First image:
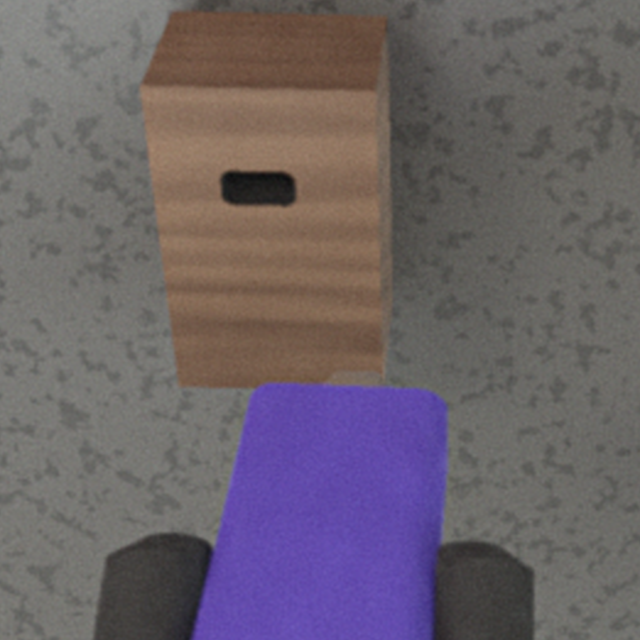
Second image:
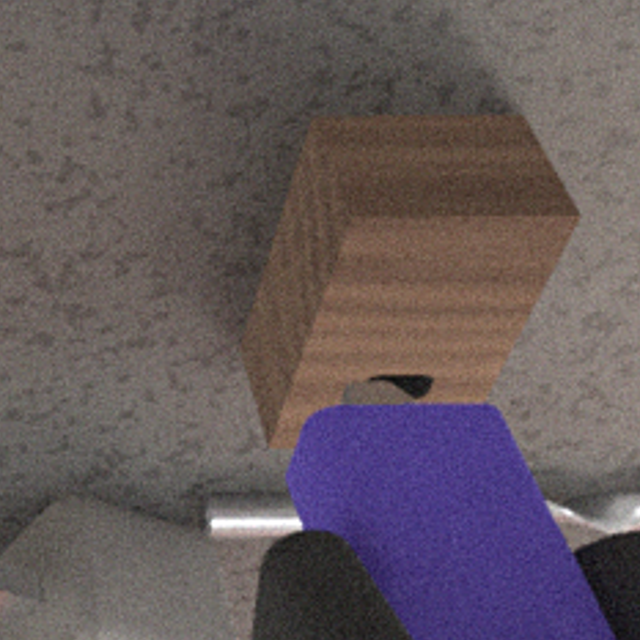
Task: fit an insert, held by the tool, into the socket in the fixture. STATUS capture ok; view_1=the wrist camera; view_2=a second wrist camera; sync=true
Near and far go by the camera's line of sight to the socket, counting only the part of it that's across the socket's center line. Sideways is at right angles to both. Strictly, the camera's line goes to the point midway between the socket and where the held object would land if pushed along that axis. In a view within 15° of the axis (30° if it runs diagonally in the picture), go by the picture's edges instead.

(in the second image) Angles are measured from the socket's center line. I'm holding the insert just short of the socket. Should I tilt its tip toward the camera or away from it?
Toward the camera.
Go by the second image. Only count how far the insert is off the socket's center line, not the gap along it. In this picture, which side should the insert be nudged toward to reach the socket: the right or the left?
It should be nudged toward the right.
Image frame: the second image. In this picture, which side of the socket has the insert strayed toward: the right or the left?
It has strayed toward the left.
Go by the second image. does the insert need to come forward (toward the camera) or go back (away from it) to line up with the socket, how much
back, 15.5 mm
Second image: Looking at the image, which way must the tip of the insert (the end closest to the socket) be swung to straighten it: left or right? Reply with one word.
right
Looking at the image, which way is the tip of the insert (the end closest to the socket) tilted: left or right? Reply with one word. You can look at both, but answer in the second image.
left
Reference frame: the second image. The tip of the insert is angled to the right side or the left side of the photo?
It is angled to the left side.
